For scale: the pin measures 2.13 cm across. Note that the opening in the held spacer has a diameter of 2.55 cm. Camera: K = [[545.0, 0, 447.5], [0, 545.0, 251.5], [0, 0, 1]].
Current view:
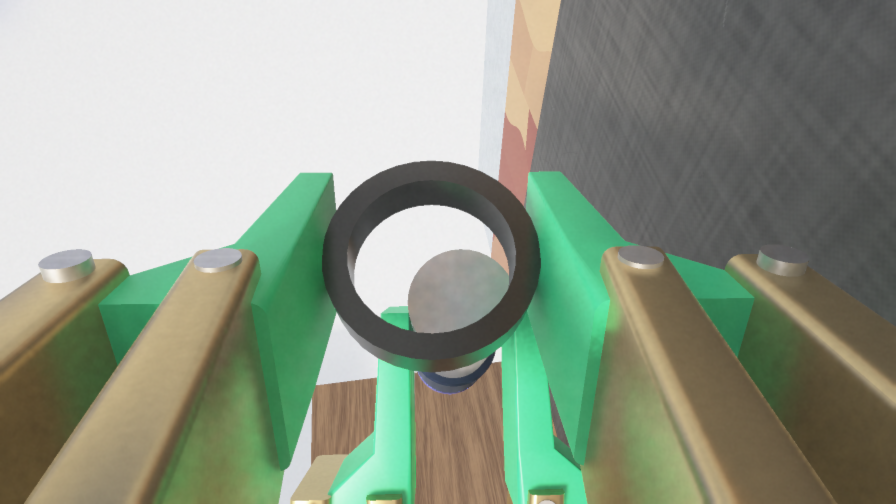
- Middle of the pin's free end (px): x=462, y=301
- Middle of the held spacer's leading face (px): x=432, y=272
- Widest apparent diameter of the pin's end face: 109 px
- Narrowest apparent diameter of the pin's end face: 106 px
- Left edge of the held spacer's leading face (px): x=331, y=271
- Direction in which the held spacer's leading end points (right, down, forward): [-0.02, 0.42, 0.91]
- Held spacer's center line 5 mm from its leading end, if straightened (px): x=431, y=264
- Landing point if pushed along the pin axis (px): x=432, y=295
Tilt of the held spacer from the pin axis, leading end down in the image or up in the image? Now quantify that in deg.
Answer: Down, 8 deg
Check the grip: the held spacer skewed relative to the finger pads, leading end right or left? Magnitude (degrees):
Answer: 0 deg
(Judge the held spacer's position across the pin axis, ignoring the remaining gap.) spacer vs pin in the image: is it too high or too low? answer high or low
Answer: high
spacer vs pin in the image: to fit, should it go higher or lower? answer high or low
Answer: low
